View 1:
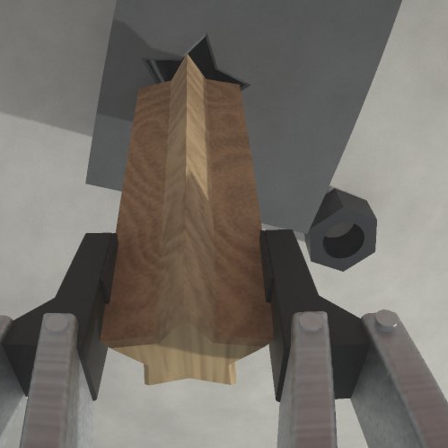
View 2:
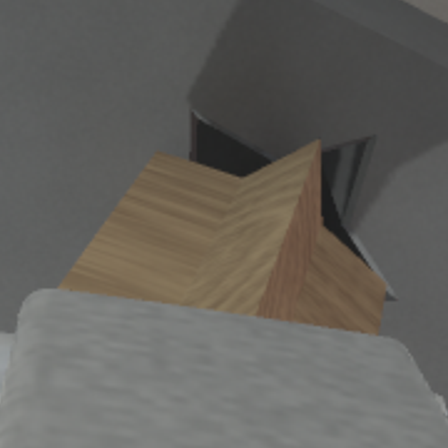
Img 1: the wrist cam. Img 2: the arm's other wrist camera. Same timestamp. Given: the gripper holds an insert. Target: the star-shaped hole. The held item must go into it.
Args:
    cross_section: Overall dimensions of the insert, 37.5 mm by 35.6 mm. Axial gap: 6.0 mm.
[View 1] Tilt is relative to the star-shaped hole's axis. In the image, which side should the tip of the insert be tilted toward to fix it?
Right
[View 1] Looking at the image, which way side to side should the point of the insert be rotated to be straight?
Right
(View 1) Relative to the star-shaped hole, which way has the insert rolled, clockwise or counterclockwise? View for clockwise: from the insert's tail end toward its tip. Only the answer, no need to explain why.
Counterclockwise
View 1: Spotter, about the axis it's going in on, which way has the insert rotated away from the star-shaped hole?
Counterclockwise
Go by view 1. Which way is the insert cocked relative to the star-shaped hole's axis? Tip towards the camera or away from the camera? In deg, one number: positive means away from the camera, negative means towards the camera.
-13
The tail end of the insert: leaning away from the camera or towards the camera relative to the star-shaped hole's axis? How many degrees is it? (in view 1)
13° away
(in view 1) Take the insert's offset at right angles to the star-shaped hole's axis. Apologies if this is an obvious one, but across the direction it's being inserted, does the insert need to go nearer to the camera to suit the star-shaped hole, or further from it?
nearer
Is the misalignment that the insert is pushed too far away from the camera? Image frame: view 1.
Yes
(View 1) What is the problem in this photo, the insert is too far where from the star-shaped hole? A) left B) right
A
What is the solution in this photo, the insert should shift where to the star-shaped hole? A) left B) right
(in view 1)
B
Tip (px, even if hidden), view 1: [189, 98]
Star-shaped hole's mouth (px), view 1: [192, 87]
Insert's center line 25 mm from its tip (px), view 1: [189, 135]
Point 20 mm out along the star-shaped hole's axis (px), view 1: [191, 104]
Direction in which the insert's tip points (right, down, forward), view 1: [0.04, -0.75, 0.66]
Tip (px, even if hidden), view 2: [254, 246]
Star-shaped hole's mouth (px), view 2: [265, 238]
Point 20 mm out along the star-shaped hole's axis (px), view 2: [276, 297]
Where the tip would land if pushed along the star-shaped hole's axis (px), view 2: [251, 230]
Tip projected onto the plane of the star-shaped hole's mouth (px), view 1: [190, 93]
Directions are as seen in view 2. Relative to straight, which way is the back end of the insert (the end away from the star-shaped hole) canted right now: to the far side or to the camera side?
Camera side
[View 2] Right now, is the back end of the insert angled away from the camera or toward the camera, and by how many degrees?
Toward the camera, 4 degrees
